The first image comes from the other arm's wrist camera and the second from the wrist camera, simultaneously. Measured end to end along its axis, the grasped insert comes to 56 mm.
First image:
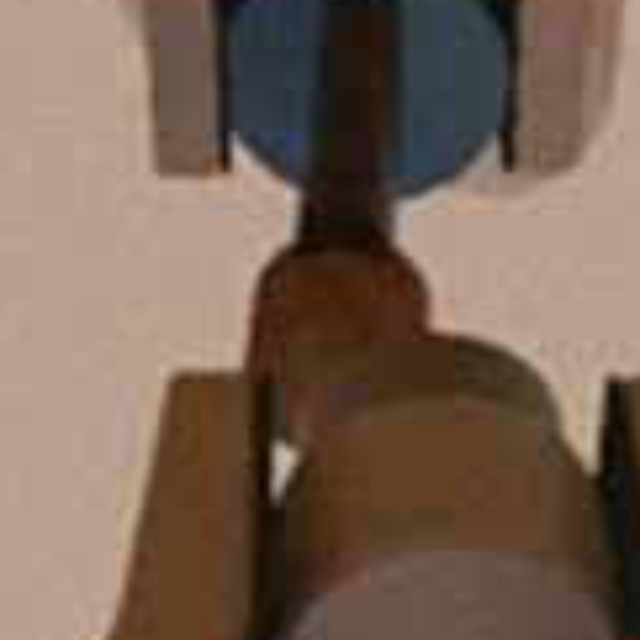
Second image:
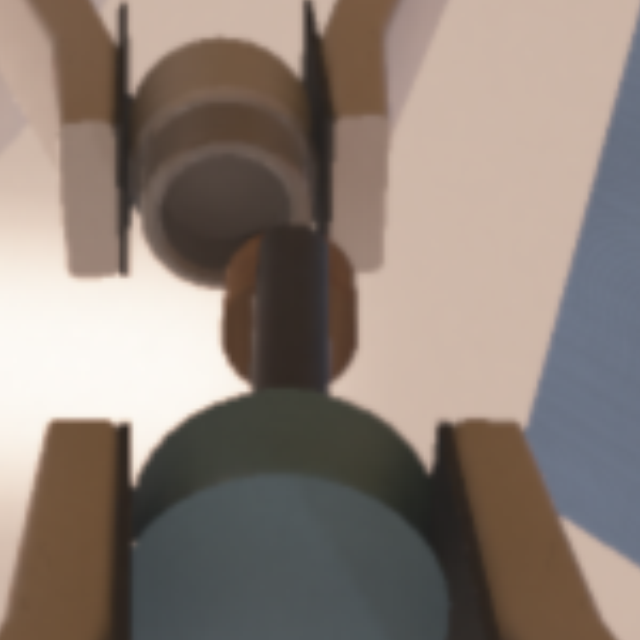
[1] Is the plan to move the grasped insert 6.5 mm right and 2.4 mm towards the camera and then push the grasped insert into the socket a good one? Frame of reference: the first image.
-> No. Swing the grasped insert's rear end 5° left and 3° away from the camera, pivoting on its tip. Then make that move, and guide it straight in.
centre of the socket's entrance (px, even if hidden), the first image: (429, 438)
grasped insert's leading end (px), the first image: (333, 393)
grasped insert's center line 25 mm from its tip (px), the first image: (351, 202)
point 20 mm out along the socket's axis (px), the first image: (415, 282)
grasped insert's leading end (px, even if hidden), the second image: (290, 285)
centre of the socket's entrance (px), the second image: (226, 217)
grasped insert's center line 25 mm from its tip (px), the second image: (286, 408)
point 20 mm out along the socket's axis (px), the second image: (232, 314)
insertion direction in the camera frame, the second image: [-0.01, -0.58, 0.81]
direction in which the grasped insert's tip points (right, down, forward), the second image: [0.07, -0.54, 0.84]
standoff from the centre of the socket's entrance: 9.5 mm
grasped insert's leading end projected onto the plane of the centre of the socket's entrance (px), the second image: (285, 241)
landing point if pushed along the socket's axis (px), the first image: (335, 472)
